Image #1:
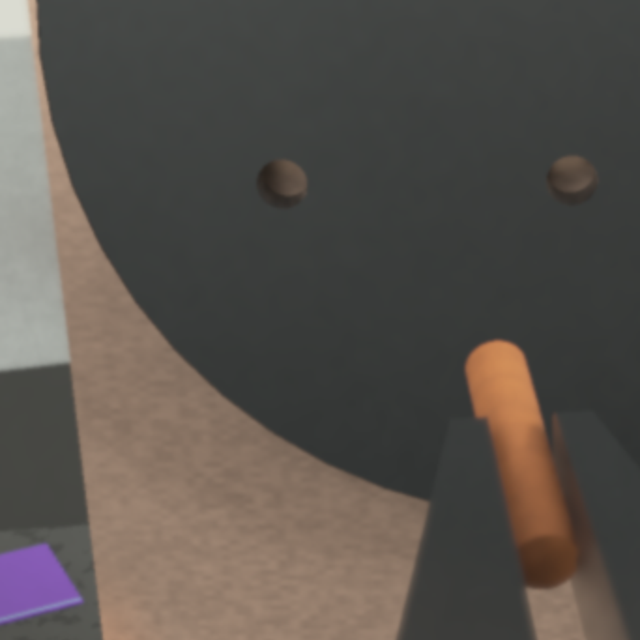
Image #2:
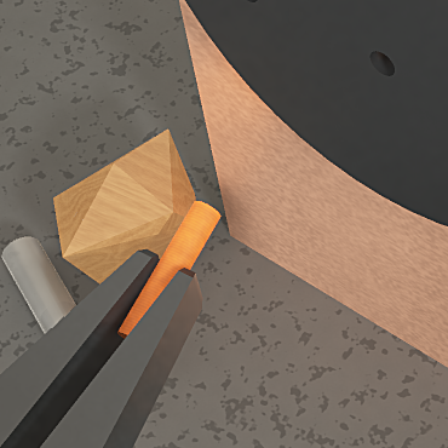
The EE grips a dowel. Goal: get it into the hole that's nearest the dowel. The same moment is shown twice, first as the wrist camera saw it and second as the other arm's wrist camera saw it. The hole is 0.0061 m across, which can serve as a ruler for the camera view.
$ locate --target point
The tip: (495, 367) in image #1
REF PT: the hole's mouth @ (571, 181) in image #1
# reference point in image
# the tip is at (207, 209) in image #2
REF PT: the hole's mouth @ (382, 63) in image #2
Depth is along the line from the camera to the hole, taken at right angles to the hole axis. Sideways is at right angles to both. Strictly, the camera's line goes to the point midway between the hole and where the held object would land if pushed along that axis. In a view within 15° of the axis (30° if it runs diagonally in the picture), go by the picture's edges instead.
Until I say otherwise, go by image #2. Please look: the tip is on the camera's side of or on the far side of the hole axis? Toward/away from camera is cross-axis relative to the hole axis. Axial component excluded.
Far side
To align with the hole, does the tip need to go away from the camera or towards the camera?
Towards
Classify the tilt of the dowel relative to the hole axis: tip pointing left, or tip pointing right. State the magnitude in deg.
12 deg left
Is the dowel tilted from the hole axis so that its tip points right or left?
Left
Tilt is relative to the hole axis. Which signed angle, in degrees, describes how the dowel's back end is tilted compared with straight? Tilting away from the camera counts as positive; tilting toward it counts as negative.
+5°
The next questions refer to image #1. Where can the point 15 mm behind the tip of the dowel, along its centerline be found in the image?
(519, 459)
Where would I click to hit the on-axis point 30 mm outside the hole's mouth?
(582, 264)
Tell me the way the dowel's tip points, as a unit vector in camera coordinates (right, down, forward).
[-0.12, -0.54, 0.83]
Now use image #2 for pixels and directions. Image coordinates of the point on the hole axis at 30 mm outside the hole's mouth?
(291, 162)
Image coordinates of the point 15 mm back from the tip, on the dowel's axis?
(168, 275)
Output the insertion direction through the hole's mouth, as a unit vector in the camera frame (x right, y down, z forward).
[0.56, -0.73, 0.40]
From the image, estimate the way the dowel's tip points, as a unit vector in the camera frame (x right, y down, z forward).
[0.43, -0.86, 0.26]
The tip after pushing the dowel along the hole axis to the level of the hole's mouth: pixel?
(347, 60)
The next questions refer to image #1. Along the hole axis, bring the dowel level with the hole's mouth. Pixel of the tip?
(498, 219)
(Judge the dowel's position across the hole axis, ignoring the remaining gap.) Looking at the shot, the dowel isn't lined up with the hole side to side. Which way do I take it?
Right
